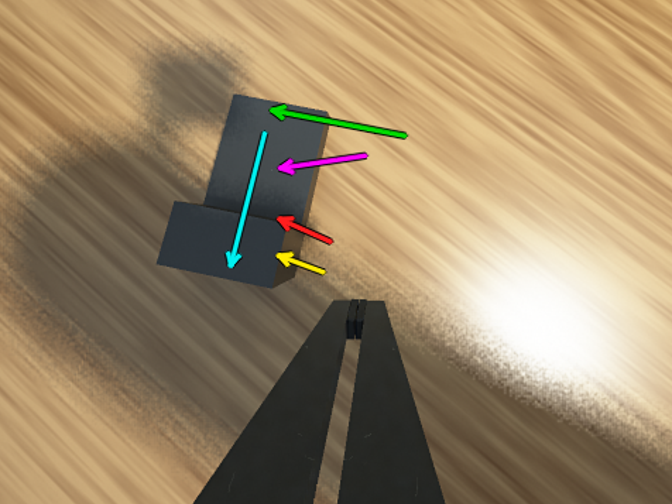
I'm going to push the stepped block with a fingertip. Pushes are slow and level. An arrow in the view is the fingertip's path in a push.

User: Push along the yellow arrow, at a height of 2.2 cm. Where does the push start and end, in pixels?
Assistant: From (323, 272) to (278, 255)

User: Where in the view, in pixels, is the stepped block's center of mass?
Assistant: (253, 205)

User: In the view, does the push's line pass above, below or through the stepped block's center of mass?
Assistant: Below it

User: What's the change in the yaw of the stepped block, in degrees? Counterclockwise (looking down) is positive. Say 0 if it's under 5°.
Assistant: -14
